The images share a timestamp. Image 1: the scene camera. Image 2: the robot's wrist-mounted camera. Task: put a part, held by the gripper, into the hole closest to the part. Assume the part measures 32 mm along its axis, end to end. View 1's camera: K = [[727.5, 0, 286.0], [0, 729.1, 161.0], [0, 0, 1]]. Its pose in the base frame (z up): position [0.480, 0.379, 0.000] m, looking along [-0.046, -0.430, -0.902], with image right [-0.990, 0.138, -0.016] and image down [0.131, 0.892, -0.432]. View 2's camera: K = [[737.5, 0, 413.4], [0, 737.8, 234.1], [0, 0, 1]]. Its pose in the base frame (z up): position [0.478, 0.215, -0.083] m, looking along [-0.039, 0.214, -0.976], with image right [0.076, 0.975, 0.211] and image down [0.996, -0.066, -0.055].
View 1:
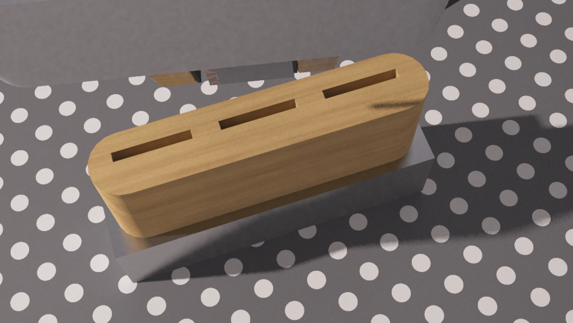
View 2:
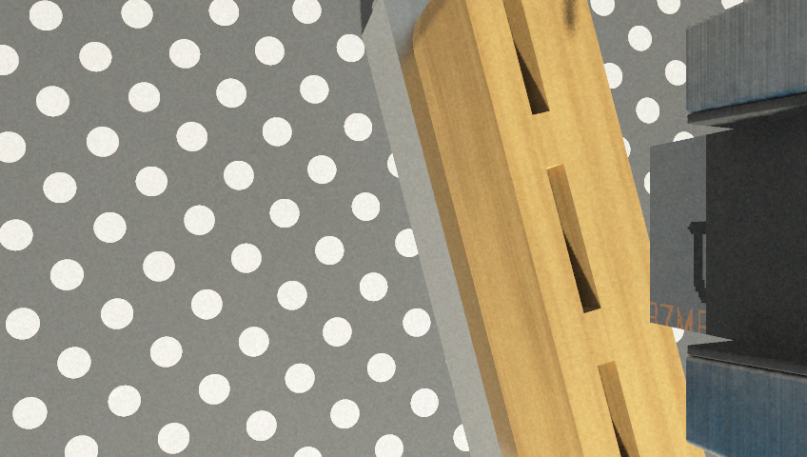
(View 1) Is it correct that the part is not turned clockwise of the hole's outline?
No
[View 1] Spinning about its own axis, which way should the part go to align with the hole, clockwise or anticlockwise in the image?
It should go anticlockwise.
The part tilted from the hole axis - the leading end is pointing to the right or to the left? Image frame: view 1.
right
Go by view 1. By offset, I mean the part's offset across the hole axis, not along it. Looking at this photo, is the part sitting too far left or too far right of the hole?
It's sitting too far left.
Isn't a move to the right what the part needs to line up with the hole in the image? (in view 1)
Yes
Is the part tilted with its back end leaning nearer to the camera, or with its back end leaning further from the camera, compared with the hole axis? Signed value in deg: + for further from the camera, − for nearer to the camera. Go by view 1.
-1
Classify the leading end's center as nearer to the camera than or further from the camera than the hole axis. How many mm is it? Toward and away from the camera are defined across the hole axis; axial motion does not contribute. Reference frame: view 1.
1.5 mm nearer
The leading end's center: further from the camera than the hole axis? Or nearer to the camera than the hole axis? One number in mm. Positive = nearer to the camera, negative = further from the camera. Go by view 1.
1.5
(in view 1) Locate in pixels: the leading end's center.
(252, 78)
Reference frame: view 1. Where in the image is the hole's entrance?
(258, 114)
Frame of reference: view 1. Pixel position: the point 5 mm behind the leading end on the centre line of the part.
(250, 69)
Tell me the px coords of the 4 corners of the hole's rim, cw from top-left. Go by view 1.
(218, 121), (294, 98), (298, 107), (221, 129)
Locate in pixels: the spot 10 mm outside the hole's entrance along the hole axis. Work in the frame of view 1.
(256, 97)
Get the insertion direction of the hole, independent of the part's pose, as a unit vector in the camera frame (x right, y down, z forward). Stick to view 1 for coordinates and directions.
[0.02, 0.43, 0.90]
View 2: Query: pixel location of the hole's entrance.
(573, 238)
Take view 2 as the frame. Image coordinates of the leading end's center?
(655, 234)
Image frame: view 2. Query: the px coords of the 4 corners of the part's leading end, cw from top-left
(649, 146), (662, 147), (662, 321), (649, 322)
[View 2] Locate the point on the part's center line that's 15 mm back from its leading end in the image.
(726, 234)
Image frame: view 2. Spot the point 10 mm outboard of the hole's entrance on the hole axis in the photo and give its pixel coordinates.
(601, 234)
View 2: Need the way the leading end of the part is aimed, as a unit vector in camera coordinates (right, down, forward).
[-0.23, 0.00, 0.97]
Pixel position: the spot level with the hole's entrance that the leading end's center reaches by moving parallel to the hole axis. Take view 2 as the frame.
(582, 242)
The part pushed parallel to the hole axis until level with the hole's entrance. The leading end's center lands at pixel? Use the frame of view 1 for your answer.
(256, 118)
